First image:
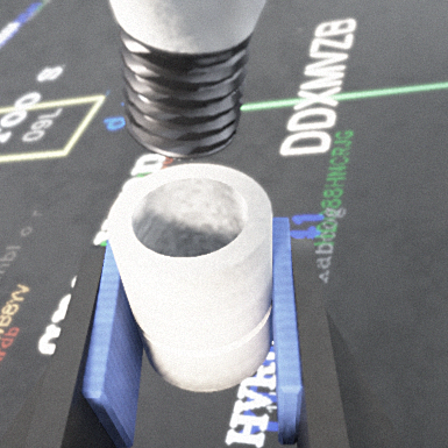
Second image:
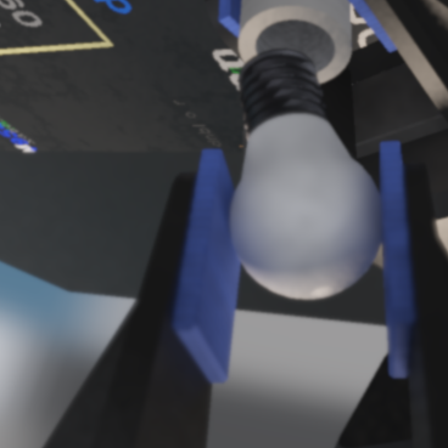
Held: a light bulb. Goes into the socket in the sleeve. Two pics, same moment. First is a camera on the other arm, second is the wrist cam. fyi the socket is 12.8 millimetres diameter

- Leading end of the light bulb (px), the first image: [182, 123]
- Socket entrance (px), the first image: [189, 215]
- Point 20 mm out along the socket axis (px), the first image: [160, 35]
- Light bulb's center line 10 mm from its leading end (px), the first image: [185, 33]
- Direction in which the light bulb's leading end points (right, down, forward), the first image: [-0.10, 0.57, 0.82]
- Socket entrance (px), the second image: [295, 49]
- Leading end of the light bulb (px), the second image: [276, 75]
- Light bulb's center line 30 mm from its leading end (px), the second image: [315, 258]
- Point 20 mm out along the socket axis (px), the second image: [292, 154]
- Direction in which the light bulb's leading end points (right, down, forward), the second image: [-0.21, -0.87, 0.44]
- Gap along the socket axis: 8.7 mm
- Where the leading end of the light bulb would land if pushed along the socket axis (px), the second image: [278, 31]
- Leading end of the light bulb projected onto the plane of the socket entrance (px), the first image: [191, 188]
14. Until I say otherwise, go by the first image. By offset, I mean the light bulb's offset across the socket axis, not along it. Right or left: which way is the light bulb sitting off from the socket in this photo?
right
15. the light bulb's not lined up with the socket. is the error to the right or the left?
to the right
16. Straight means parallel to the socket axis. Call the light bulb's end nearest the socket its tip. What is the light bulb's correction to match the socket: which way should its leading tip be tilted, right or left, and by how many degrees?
Right, 8 degrees
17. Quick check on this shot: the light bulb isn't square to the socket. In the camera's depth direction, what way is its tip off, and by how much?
Away from the camera, 7°
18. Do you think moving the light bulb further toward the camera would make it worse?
No
